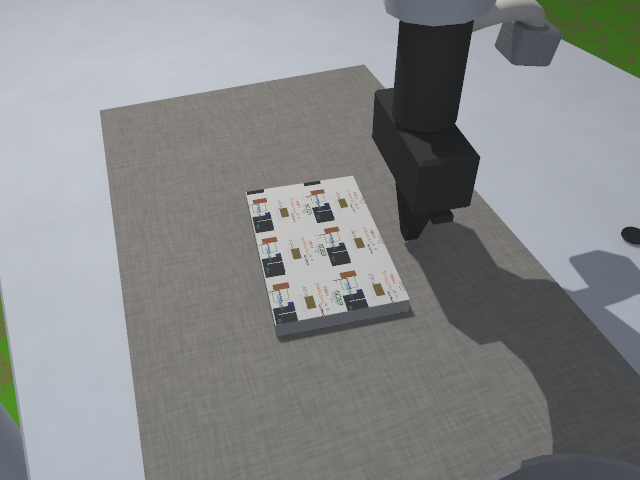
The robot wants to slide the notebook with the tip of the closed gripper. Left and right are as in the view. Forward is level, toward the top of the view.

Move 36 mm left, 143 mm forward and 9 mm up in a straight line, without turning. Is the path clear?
Yes
